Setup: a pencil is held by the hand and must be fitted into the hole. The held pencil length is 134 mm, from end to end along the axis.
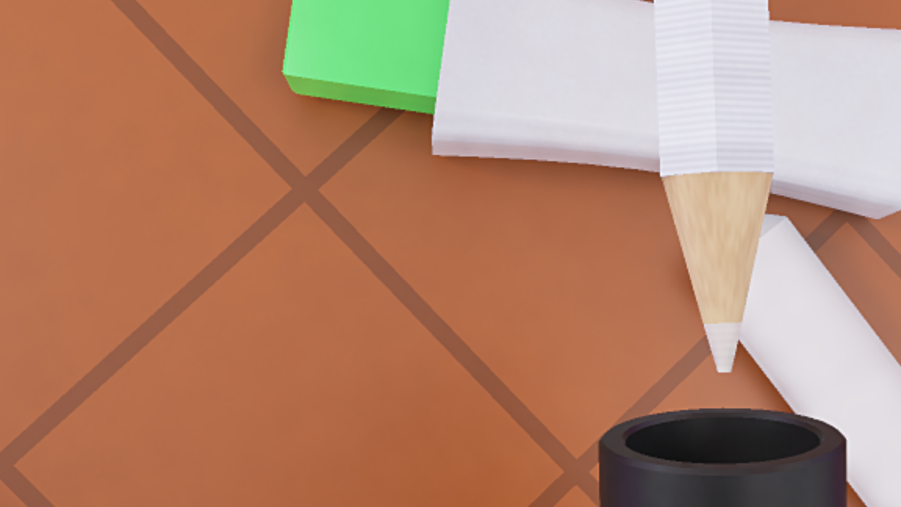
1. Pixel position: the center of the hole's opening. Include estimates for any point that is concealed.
(722, 436)

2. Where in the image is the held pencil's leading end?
(724, 372)

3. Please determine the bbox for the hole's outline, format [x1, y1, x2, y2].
[625, 413, 819, 462]

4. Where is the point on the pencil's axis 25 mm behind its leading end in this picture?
(713, 56)

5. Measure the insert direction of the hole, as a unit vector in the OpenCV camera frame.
[0.01, 0.98, 0.17]

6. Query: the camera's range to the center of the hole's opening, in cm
13.3 cm

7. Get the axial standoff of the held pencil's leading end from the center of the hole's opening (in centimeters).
0.6 cm

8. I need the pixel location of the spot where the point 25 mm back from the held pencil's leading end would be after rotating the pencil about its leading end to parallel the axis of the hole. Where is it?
(722, 52)

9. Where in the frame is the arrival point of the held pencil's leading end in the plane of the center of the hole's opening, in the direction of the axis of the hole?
(725, 444)

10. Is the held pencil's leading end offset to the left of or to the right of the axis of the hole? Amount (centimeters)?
0.0 cm

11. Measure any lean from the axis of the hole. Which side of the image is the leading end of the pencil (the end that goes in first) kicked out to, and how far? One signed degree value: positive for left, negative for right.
-2°

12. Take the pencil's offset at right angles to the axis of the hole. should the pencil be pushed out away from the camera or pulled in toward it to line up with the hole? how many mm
pushed out away from the camera, 3 mm

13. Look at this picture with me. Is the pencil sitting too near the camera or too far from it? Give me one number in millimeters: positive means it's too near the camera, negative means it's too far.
+3 mm

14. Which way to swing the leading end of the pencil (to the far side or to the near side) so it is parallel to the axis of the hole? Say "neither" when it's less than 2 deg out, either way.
Far side

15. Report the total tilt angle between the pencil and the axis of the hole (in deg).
11 deg
